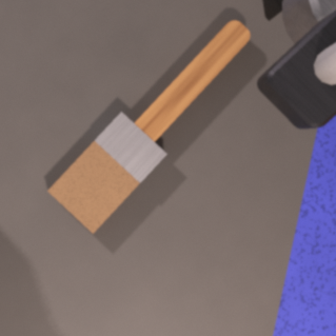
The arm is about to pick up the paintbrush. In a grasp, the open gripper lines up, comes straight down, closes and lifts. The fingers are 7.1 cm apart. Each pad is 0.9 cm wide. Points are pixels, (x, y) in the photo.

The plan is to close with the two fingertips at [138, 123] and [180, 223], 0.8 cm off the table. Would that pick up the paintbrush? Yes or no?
No
